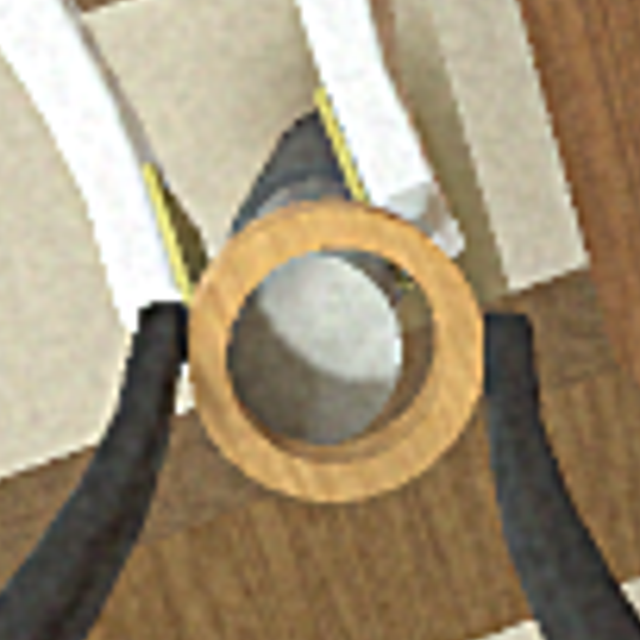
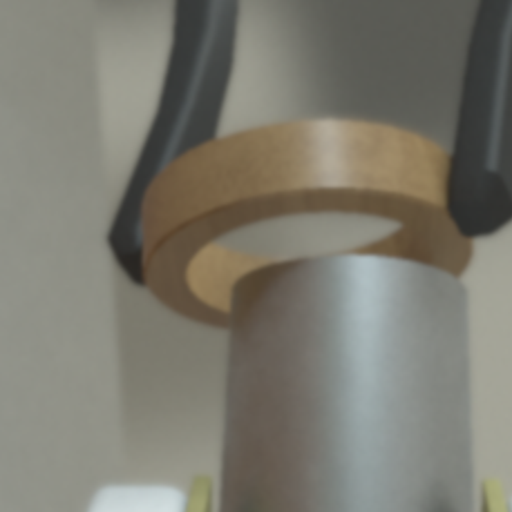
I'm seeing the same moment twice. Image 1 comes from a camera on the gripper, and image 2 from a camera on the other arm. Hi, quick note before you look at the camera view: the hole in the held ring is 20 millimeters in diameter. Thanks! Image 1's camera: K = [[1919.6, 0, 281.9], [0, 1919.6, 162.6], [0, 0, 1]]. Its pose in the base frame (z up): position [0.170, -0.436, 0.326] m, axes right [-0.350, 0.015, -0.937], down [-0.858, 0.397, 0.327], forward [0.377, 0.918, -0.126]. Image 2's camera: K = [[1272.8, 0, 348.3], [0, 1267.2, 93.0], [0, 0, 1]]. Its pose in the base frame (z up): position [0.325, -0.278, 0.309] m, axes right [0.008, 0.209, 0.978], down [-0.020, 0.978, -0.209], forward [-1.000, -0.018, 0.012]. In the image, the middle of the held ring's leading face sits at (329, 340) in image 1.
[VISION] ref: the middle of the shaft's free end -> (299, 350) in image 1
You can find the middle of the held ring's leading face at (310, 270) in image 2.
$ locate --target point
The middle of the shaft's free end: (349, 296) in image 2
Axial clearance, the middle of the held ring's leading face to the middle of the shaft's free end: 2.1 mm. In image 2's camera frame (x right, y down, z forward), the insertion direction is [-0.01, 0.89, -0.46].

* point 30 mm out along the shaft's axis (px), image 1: (284, 425)
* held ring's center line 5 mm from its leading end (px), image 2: (305, 216)
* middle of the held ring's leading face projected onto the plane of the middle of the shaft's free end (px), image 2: (310, 295)
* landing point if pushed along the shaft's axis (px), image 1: (330, 336)
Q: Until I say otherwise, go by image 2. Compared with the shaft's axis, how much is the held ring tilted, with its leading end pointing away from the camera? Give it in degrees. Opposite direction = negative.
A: -6
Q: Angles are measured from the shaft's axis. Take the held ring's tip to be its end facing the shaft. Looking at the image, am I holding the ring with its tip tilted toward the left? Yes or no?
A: No
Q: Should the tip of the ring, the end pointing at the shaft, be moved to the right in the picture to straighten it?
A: No
